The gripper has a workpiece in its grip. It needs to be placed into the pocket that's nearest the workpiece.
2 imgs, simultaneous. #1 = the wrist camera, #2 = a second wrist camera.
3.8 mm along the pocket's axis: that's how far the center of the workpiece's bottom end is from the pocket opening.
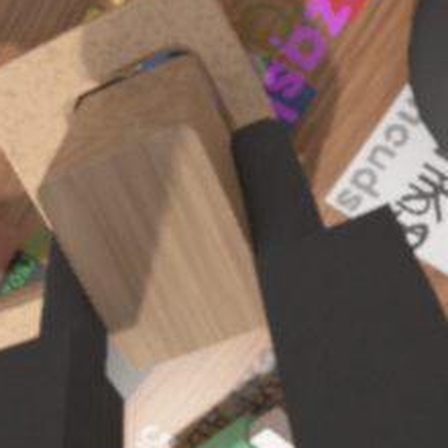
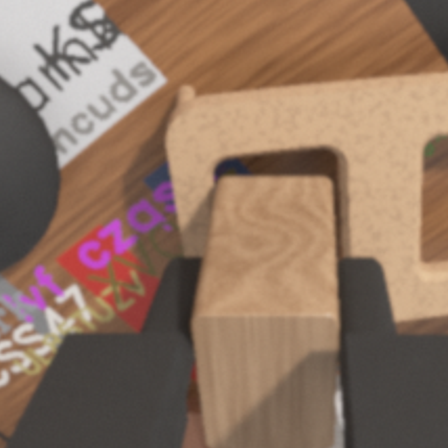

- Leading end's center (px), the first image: x=169, y=152
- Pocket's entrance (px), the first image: x=166, y=154
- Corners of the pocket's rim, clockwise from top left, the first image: x=64, y=103, x=186, y=45, x=268, y=204, x=149, y=251
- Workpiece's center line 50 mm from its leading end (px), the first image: x=161, y=239
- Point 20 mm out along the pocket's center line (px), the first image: x=154, y=187
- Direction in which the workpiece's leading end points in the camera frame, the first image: [0.09, -0.26, 0.96]
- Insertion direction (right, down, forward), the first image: [0.20, -0.32, 0.93]
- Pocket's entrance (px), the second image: x=281, y=229
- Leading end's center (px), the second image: x=275, y=242
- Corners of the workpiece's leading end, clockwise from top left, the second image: x=216, y=176, x=331, y=175, x=329, y=301, x=225, y=301
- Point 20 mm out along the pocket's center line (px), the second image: x=289, y=270
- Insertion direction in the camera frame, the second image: [-0.13, -0.57, 0.81]
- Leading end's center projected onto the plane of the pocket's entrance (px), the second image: x=274, y=234
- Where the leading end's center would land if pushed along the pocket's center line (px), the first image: x=171, y=146
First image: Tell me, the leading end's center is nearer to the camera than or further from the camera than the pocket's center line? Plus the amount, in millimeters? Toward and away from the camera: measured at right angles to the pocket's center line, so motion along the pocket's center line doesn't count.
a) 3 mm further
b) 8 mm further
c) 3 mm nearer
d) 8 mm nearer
c
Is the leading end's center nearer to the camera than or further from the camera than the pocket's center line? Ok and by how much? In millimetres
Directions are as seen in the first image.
Nearer, 3 mm
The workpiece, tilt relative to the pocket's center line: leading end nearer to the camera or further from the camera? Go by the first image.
Further
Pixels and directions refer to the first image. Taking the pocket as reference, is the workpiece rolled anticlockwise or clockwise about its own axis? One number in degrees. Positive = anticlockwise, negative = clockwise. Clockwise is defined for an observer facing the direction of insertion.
-3
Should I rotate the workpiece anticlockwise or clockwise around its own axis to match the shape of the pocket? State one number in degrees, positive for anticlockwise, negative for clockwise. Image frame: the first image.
3
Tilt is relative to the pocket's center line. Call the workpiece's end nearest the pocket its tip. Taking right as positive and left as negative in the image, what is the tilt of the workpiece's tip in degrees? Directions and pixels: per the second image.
7°
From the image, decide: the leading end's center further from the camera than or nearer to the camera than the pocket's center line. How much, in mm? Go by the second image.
Further, 1 mm
